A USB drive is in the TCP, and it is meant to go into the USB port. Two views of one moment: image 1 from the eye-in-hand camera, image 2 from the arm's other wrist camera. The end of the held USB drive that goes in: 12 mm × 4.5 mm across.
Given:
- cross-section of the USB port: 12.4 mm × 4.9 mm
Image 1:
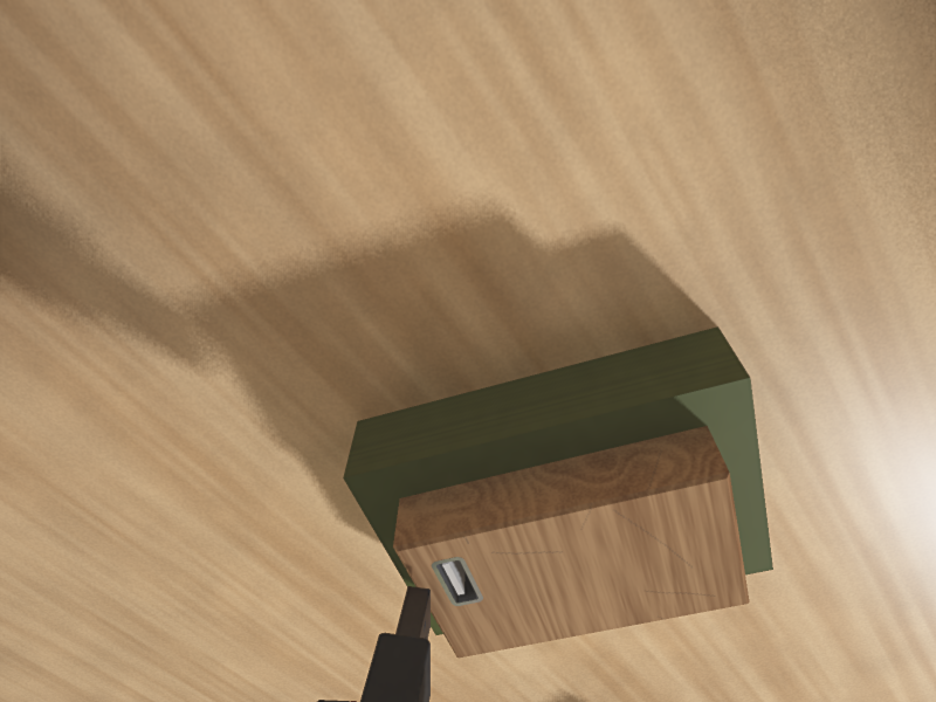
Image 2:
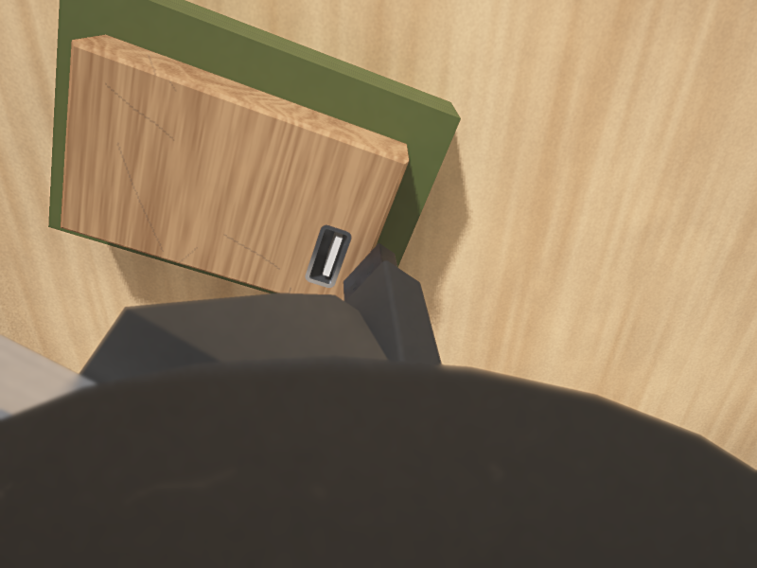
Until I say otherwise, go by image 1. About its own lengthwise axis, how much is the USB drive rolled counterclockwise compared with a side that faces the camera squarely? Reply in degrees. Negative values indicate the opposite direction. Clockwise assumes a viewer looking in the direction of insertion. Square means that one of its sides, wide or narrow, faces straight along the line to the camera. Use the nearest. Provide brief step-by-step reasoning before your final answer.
Across its tip, its midline runs from (408, 604) to (430, 607)
Square to the camera, that would run from (408, 603) to (430, 609)
So it's rolled about 9° counterclockwise
Final answer: 9
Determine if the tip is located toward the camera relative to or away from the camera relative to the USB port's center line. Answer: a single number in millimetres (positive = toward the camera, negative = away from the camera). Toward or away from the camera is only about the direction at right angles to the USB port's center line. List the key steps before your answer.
Image 1: tip at (419, 606), USB port at (457, 582)
Image 2: tip at (368, 267), USB port at (327, 257)
Let g be the gap along the axis, d the offset away from image 1's camera, and s the offset to the right in image 1
s ≈ -7.3 mm
In image 1 it looks 4.7 mm out along the axis: 0.79 g + 0.61 d + 0.02 s = 4.7
In image 2 it looks 0.3 mm out along the axis: 0.46 g - 0.78 d - 0.42 s = 0.3
Solving: g = 2.3 mm, d = 4.9 mm
Final answer: -4.9
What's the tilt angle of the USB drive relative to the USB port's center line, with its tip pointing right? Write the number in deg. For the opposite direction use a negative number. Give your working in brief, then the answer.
Tip at (419, 606)
10 mm back along its center line: (408, 653)
If it were straight, that would be at (415, 654)
The difference has a component of 6.9 px left
At about 5.44 px/mm, that's 6.9 / 5.44 = 1.3 mm
Its rear end leans asin(1.3 / 10) = 7° that way, so its tip points right
Final answer: 7
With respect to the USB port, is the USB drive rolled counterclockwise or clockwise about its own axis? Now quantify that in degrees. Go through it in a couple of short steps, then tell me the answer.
Across its tip, its midline runs from (408, 604) to (430, 607)
Matched to the USB port, that would run from (409, 607) to (430, 605)
So it's rolled about 20° clockwise
Final answer: Clockwise, 20°
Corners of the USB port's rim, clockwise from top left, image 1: (435, 564), (459, 559), (479, 598), (456, 603)
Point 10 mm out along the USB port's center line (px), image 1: (456, 628)
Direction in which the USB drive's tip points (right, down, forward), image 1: [0.13, -0.52, 0.85]
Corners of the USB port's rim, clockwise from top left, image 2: (325, 228), (347, 235), (330, 284), (308, 278)
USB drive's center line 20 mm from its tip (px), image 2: (376, 328)
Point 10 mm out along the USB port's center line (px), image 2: (323, 280)
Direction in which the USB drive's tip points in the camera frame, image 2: [-0.09, -0.56, 0.82]
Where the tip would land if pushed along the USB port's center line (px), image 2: (368, 262)
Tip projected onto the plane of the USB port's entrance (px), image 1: (420, 596)
